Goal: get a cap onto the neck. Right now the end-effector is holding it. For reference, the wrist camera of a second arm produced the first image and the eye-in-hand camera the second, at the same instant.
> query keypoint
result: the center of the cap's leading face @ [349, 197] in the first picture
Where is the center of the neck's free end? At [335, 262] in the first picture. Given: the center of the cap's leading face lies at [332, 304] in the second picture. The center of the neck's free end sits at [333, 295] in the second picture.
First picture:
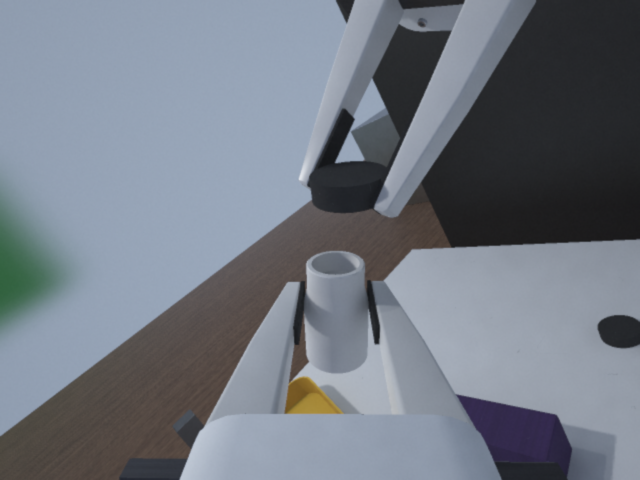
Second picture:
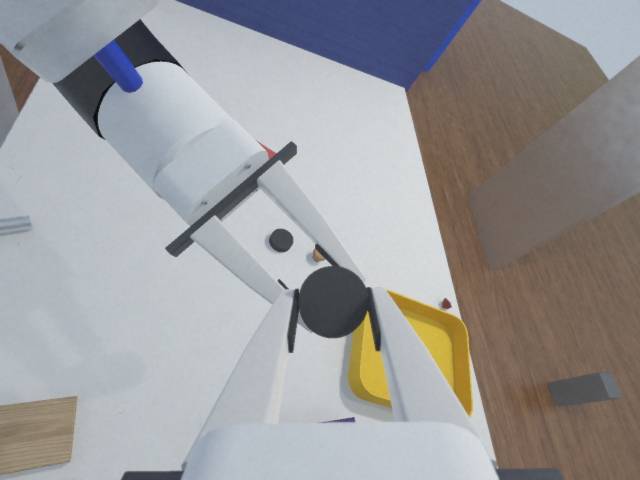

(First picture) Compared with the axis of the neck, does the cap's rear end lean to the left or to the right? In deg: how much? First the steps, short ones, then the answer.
Leading end at [349, 197]
10 mm back along its center line: [348, 175]
If it were straight, that would be at [349, 174]
The difference has a component of 1.8 px to the left
At about 2.37 px/mm, that's 1.8 / 2.37 = 0.8 mm
Its rear end leans asin(0.8 / 10) = 5° that way, so its leading end points to the right
=> 5° left
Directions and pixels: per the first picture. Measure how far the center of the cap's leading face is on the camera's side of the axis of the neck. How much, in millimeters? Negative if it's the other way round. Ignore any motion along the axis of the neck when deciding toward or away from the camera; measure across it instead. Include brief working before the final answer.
Leading end at [349, 197], neck at [335, 262]
Gap along the axis ≈ 30.1 mm
Pushed straight on, it lands at [349, 259]
Its miss has a component of 3.6 px further from the camera
Scale that way ≈ 0.98 px/mm
Offset = 3.6 / 0.98 = 3.7 mm
=> -3.7
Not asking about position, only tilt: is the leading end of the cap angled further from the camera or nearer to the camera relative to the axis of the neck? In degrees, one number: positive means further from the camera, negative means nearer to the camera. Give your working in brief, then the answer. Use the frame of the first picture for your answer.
If it were straight, the cap would be seen about 73° from end-on
It's seen about 68° from end-on
Its rear end leans 73 - 68 = 5° nearer to the camera, so its leading end points further from the camera
=> +5
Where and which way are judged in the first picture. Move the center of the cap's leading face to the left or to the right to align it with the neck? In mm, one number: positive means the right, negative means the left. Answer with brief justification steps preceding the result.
Leading end at [349, 197], neck at [335, 262]
Gap along the axis ≈ 30.1 mm
Pushed straight on, it lands at [349, 259]
Its miss has a component of 14.4 px to the right
Scale that way ≈ 2.16 px/mm
Offset = 14.4 / 2.16 = 6.7 mm
=> -6.7
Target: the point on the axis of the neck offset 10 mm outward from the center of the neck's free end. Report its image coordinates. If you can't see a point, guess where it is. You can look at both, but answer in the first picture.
[335, 243]
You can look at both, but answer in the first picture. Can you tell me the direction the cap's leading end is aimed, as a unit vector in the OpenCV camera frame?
[0.11, 0.87, 0.47]
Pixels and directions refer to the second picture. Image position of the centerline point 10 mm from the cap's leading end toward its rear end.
[333, 300]
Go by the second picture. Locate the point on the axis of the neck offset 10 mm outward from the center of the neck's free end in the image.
[334, 293]
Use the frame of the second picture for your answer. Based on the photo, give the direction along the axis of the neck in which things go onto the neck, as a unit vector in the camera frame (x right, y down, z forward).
[-0.03, 0.24, 0.97]
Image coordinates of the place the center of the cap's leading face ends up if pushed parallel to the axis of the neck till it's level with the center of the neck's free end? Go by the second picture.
[329, 307]
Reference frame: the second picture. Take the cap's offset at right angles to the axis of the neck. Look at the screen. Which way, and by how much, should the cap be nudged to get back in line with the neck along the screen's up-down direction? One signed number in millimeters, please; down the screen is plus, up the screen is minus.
-7.2 mm
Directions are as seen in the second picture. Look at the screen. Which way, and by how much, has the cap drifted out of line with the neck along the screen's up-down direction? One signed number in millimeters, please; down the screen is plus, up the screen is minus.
+7.2 mm
